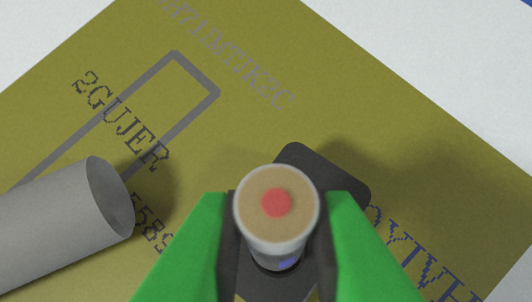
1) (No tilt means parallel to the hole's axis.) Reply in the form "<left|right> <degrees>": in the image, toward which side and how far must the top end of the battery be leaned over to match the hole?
left 5
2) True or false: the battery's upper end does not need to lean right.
true
